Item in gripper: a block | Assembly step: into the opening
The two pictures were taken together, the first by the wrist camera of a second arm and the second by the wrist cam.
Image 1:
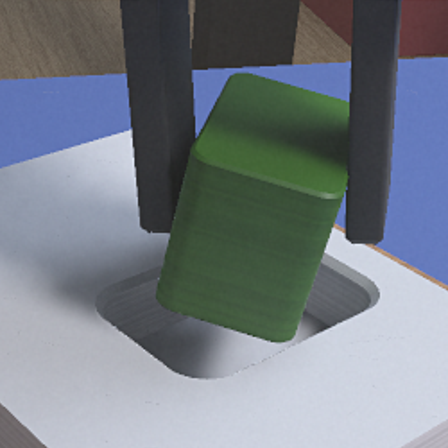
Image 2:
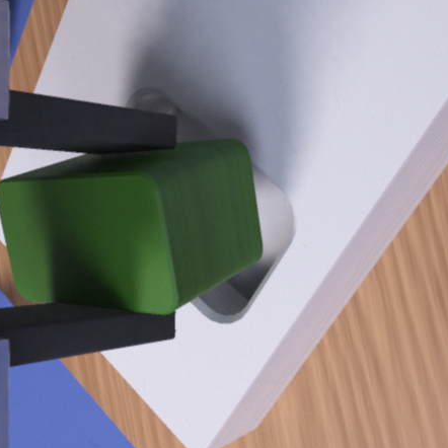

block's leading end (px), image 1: [240, 269]
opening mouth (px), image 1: [239, 296]
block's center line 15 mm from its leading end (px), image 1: [261, 197]
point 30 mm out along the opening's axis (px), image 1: [256, 145]
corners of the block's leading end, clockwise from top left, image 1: [200, 204], [314, 238], [288, 347], [154, 305]
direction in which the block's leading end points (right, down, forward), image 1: [-0.19, 0.79, 0.58]
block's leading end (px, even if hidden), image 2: [172, 203]
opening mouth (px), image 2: [183, 203]
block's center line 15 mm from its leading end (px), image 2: [125, 223]
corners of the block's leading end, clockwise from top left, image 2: [91, 152], [246, 139], [264, 260], [111, 255]
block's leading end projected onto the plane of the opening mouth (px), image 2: [187, 200]
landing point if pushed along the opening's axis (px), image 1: [237, 293]
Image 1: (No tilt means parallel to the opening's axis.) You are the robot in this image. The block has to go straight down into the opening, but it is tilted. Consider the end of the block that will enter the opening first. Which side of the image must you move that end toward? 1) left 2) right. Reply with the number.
2
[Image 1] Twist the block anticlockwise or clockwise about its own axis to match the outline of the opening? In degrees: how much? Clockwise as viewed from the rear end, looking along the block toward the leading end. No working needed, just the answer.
37 degrees clockwise
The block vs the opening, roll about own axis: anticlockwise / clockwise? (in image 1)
anticlockwise
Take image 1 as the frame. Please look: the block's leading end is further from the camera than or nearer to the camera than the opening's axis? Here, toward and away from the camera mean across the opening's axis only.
further
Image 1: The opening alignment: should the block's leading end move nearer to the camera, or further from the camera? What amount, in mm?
1 mm nearer
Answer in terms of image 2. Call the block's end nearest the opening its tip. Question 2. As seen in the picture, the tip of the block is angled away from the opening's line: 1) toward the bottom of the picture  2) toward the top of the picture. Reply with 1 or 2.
2
